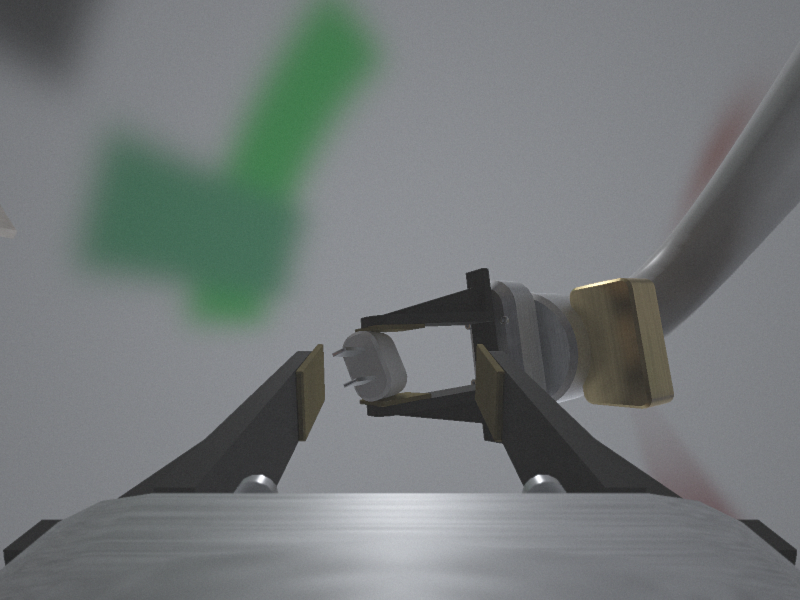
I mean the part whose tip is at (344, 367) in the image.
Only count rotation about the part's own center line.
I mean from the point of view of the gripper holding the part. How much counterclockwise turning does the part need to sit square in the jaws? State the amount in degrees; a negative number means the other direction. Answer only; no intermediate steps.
19.5
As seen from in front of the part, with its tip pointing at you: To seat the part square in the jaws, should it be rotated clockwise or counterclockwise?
Clockwise
